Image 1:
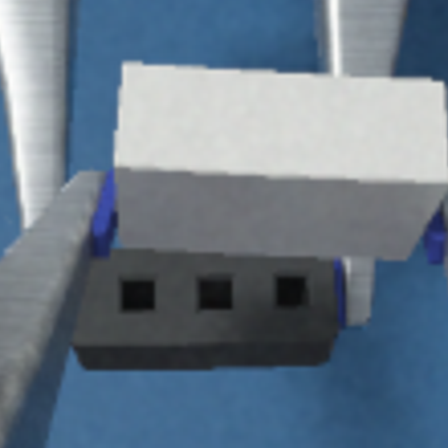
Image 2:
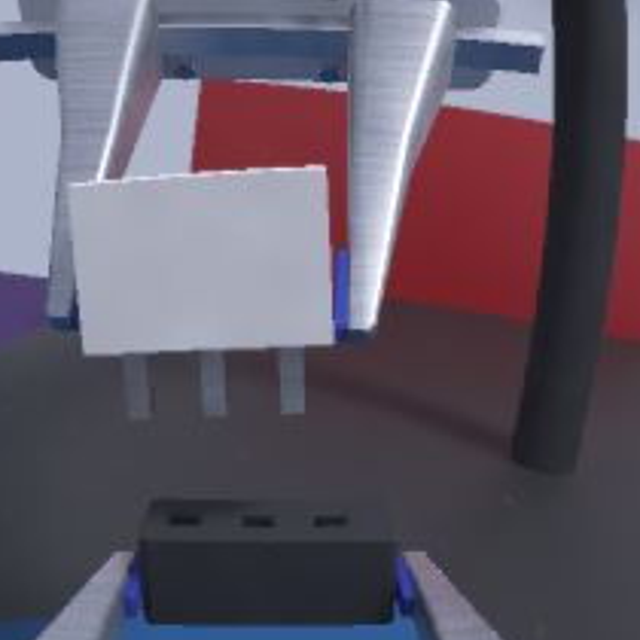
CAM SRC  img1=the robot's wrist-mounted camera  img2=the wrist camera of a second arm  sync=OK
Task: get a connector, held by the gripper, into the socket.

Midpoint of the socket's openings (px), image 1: (215, 292)
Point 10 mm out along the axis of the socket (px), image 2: (255, 462)
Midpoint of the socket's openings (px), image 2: (256, 518)
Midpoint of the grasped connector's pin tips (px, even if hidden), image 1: (257, 240)
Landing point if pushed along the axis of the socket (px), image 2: (219, 522)
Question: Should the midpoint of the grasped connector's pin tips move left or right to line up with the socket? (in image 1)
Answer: Left
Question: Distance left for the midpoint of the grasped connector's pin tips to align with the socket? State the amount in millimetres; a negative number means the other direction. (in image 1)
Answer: 5.9
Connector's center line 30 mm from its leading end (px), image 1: (279, 149)
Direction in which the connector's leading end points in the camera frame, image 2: [0.05, 0.96, 0.28]
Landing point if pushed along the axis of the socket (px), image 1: (254, 282)
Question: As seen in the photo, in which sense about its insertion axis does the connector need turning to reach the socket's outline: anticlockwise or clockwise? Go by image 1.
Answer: anticlockwise
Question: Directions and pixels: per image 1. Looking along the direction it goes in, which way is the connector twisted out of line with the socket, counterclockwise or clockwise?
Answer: It's twisted 4° clockwise out of line.
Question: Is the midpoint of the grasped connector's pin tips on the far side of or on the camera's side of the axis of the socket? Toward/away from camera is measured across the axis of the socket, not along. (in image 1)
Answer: Far side
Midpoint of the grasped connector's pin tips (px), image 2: (217, 412)
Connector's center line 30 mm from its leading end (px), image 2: (203, 219)
